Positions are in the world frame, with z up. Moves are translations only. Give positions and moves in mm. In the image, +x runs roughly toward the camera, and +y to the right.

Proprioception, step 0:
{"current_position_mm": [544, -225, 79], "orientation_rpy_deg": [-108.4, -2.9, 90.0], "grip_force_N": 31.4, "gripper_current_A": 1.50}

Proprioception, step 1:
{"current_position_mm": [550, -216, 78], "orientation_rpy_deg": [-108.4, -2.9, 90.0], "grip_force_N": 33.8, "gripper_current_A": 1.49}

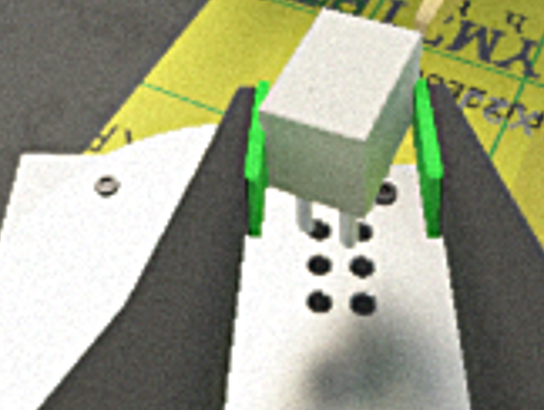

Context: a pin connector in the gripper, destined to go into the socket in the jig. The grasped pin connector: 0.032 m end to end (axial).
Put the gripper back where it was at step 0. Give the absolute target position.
[544, -225, 79]
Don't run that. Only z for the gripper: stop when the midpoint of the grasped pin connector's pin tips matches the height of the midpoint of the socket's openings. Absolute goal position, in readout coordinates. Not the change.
[550, -216, 58]
